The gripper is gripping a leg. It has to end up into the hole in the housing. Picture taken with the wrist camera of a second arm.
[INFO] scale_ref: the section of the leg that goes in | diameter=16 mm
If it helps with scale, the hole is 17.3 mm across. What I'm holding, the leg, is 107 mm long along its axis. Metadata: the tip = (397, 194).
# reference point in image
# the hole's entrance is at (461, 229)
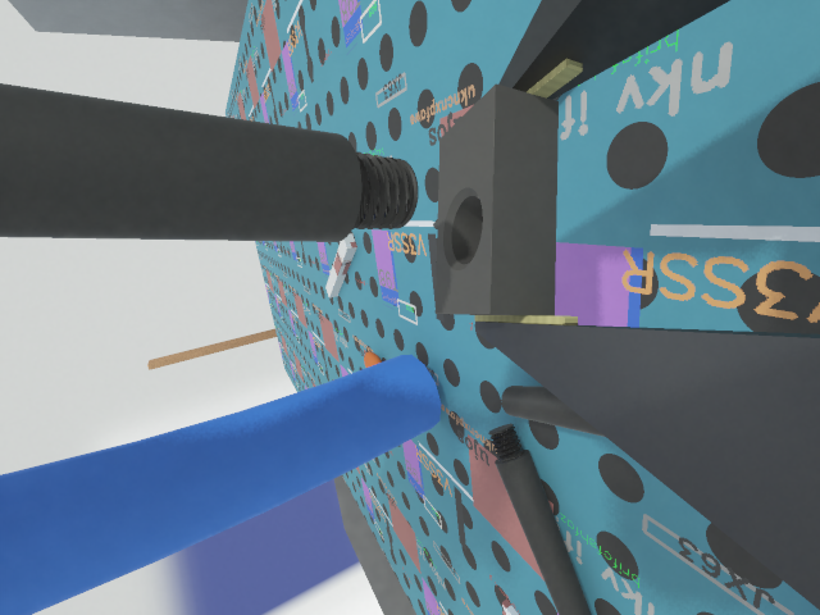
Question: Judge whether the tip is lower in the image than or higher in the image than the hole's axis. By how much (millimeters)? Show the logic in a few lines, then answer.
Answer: Tip at (397, 194), hole at (461, 229)
Gap along the axis ≈ 18.4 mm
Pushed straight in, it lands at (467, 205)
Its miss has a component of 25.4 px toward the top of the picture
Scale that way ≈ 4.09 px/mm
Offset = 25.4 / 4.09 = 6.2 mm
=> higher, 6.2 mm
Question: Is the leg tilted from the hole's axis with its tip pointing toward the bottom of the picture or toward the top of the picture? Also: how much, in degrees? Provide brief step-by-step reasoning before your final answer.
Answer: Tip at (397, 194)
50 mm back along its center line: (133, 173)
If it were straight, that would be at (141, 157)
The difference has a component of 19.9 px toward the bottom of the picture
At about 6.32 px/mm, that's 19.9 / 6.32 = 3.1 mm
Its tail end leans asin(3.1 / 50) = 4° that way, so its tip points toward the top of the picture
=> up, 4°
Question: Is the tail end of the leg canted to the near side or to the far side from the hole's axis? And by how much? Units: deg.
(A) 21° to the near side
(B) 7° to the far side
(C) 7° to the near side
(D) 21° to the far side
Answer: A
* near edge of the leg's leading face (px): (418, 195)
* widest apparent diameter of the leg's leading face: 65 px
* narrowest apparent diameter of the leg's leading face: 39 px
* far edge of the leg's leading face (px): (379, 193)
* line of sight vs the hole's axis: 63°
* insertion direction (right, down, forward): [0.93, 0.03, 0.36]
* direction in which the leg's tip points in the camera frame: [0.76, -0.12, 0.63]
